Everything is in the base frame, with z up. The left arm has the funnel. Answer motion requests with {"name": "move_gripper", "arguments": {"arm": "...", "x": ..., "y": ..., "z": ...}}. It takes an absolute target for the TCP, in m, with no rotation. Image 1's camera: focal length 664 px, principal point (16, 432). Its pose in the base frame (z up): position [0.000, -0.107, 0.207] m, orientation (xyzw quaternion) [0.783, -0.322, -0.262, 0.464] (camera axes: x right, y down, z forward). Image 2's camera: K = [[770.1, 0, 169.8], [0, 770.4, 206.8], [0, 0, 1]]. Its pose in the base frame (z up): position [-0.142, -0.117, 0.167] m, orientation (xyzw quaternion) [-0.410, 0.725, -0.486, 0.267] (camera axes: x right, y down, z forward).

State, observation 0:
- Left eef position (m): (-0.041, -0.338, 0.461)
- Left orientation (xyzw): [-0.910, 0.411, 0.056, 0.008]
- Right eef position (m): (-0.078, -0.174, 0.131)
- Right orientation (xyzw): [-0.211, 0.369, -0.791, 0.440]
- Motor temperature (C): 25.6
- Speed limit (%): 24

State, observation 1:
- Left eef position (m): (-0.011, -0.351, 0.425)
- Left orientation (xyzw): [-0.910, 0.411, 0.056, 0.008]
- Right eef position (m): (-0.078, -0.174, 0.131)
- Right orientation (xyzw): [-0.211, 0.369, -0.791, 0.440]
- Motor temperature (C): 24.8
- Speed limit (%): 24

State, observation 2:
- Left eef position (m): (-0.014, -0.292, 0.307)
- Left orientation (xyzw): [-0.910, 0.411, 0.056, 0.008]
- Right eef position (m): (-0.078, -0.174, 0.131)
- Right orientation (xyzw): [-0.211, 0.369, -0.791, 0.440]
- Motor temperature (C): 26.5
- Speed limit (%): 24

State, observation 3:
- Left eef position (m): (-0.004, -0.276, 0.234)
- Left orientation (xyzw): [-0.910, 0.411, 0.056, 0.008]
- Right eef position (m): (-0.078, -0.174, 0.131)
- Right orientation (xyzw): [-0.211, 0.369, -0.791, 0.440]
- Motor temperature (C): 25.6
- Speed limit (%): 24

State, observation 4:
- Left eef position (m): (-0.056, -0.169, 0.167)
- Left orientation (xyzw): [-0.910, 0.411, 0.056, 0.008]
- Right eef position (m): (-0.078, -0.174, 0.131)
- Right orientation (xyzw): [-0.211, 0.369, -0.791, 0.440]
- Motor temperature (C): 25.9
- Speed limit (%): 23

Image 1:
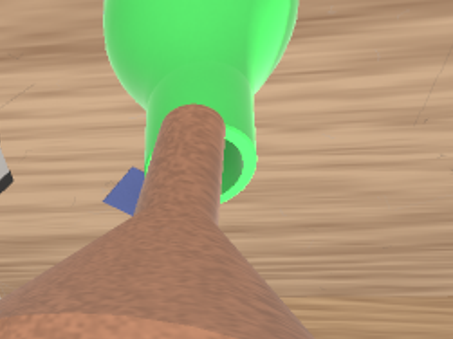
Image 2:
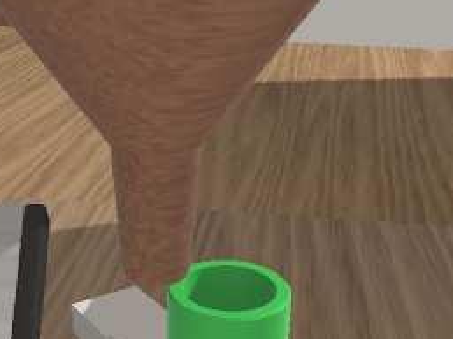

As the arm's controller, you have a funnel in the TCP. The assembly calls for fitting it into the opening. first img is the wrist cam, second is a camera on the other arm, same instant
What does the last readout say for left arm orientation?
[-0.910, 0.411, 0.056, 0.008]
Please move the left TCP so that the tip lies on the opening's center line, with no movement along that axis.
{"name": "move_gripper", "arguments": {"arm": "left", "x": -0.062, "y": -0.179, "z": 0.167}}
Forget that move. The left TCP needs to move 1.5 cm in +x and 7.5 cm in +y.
{"name": "move_gripper", "arguments": {"arm": "left", "x": -0.041, "y": -0.094, "z": 0.167}}
